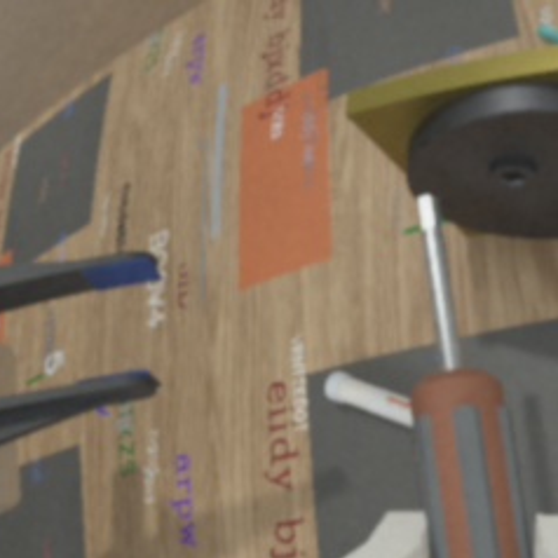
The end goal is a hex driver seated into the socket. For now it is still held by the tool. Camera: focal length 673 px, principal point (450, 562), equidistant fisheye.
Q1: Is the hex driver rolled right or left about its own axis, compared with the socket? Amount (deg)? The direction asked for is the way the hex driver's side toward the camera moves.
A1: Can't tell exactly from this view: somewhere between 25° left and 24° right. A closer look or another angle would help.

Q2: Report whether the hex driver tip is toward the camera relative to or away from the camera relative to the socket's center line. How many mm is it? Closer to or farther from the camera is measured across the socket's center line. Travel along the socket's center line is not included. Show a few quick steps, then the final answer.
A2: Tip at (426, 200), socket at (513, 178)
Gap along the axis ≈ 12.3 mm
Pushed straight in, it lands at (428, 160)
Its miss has a component of 16.0 px toward the camera
Scale that way ≈ 1.81 px/mm
Offset = 16.0 / 1.81 = 8.8 mm
So: Toward, 8.8 mm

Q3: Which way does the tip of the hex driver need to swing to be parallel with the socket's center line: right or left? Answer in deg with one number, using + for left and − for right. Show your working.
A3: Tip at (426, 200)
50 mm back along its center line: (453, 378)
If it were straight, that would be at (421, 383)
The difference has a component of 32.7 px right
At about 4.21 px/mm, that's 32.7 / 4.21 = 7.8 mm
Its rear end leans asin(7.8 / 50) = 9° that way, so its tip points left
So: -9

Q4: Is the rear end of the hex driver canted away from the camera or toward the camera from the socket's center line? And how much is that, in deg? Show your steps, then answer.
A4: If it were straight, the hex driver would be seen about 62° from end-on
It's seen about 58° from end-on
Its rear end leans 62 - 58 = 4° toward the camera, so its tip points away from the camera
So: Toward, 4°
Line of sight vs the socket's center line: 60°
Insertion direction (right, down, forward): [0.02, -1.00, -0.05]
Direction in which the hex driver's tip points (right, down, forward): [-0.13, -0.99, 0.02]
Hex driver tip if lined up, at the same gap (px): (513, 216)
